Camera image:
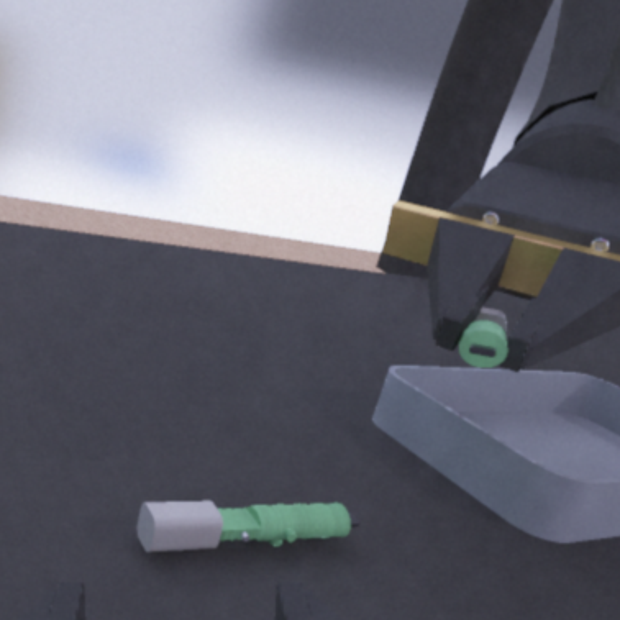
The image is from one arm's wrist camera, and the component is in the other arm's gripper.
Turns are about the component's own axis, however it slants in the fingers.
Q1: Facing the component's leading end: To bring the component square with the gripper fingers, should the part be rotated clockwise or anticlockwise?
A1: Clockwise
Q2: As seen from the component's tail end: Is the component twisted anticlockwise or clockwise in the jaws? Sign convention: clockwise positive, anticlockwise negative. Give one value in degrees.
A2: 7
